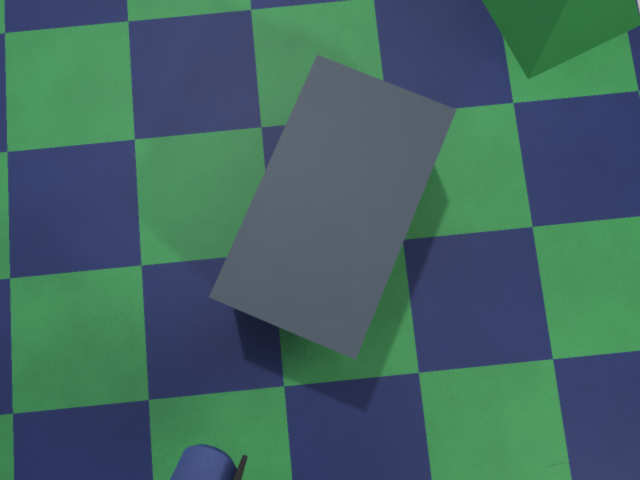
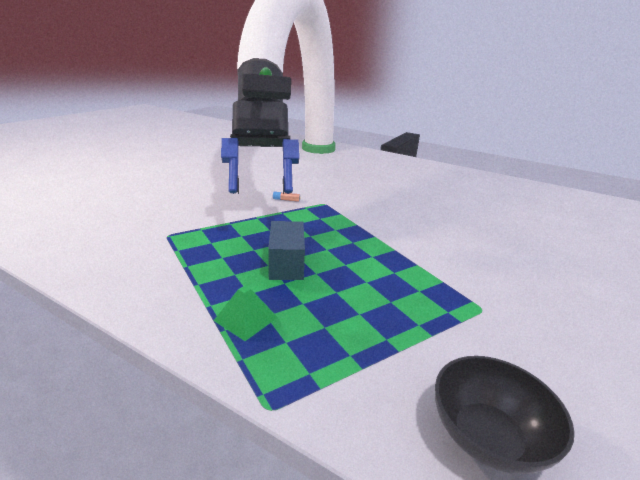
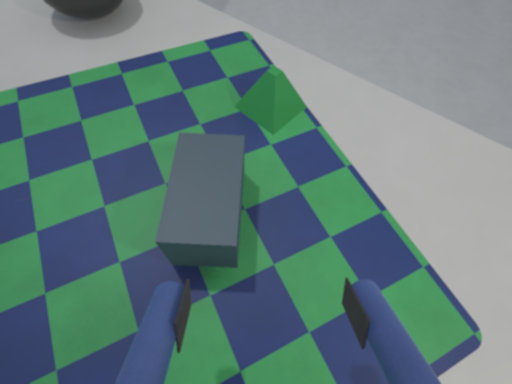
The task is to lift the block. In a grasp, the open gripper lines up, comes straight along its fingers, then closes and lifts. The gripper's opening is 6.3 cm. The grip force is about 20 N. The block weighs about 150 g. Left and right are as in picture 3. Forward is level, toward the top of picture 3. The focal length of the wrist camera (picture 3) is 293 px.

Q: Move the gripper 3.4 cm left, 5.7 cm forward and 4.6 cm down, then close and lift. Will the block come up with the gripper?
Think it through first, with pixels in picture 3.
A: Open fingertips: (159, 213) and (257, 213)
Their height above the table: 3.0 cm
Way in: clear.
The fingers overlap it by 3.0 cm from their tips.
Width at the pads: 4.5 cm
Once gripped, the pads press on it head-on.
Weight: about 150 g
Center of mass: (208, 200)
The pads can hold that.
Answer: Yes.

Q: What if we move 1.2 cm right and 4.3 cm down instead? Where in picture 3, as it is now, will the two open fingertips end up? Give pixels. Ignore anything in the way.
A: (225, 308) and (341, 306)

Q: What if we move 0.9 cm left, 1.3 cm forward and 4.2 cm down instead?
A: (189, 282) and (302, 281)

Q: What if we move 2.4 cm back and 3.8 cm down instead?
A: (196, 359) and (326, 356)

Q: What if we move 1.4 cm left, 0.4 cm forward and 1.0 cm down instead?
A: (164, 286) and (305, 285)

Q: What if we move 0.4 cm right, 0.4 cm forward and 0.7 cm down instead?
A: (202, 286) and (345, 284)

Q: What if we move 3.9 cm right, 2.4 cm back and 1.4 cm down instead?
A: (285, 360) and (434, 357)
